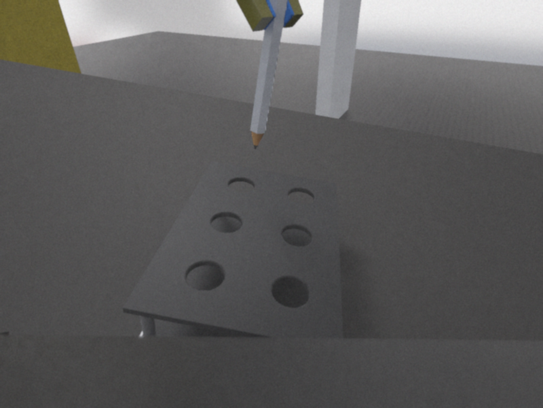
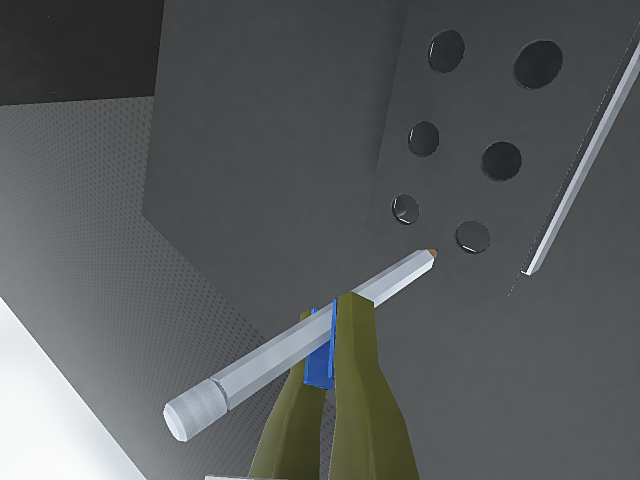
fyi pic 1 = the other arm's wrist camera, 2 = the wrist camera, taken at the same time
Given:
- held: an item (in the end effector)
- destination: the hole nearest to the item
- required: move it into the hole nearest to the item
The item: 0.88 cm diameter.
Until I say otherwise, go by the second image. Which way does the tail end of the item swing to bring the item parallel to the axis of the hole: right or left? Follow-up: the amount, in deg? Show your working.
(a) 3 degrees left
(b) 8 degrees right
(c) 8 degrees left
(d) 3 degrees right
Leading end at (437, 250)
50 mm back along its center line: (363, 299)
If it were straight, that would be at (369, 300)
The difference has a component of 6.2 px left
At about 2.8 px/mm, that's 6.2 / 2.8 = 2.2 mm
Its tail end leans asin(2.2 / 50) = 3° that way, so its leading end points right
Final answer: d

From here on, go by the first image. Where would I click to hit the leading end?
(255, 148)

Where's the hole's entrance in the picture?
(241, 184)

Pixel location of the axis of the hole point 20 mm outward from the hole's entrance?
(244, 153)

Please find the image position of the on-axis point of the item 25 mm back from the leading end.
(262, 103)

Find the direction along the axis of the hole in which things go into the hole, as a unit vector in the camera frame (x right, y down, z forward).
[-0.13, 0.81, 0.57]

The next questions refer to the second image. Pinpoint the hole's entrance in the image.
(471, 237)

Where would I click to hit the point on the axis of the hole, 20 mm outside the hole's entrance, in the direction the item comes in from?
(453, 251)

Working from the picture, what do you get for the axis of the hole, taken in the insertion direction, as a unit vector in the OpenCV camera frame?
[0.65, -0.32, 0.69]

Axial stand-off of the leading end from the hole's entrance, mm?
23.8 mm

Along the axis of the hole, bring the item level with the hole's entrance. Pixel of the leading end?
(459, 233)

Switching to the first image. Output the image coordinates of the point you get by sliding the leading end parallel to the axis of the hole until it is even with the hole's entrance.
(251, 185)

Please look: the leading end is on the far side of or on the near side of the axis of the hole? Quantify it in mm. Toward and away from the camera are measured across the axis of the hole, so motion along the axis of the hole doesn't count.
Near side, 0.3 mm
